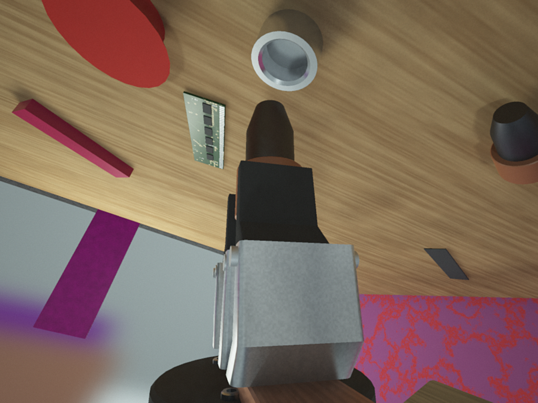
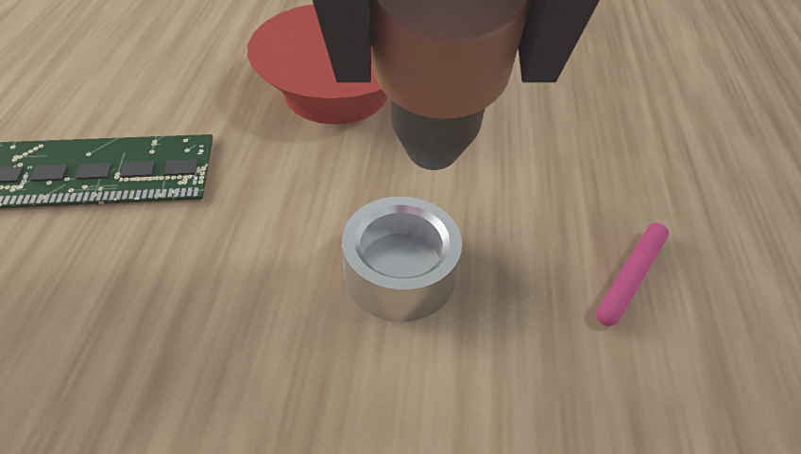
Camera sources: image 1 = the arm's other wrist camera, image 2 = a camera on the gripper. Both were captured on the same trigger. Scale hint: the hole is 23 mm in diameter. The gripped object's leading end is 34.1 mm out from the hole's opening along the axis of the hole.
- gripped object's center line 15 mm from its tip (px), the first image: [269, 141]
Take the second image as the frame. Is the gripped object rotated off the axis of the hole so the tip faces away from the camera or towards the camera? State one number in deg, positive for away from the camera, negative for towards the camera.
16
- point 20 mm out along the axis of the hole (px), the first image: [273, 94]
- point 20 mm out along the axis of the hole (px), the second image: [405, 188]
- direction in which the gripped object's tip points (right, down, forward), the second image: [0.00, 0.43, 0.90]
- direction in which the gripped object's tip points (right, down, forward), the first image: [0.00, -0.95, 0.31]
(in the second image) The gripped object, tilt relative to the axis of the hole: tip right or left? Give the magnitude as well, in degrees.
0°
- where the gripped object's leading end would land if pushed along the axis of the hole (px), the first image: [288, 54]
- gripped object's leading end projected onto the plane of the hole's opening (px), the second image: [423, 241]
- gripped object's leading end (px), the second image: [433, 146]
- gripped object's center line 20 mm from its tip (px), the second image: [439, 91]
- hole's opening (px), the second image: [402, 239]
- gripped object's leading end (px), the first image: [269, 109]
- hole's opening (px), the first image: [283, 64]
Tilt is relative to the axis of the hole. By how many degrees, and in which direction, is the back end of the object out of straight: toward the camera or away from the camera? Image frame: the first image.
2°, away from the camera
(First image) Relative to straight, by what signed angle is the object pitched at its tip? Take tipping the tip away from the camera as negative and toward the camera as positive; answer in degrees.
+2°
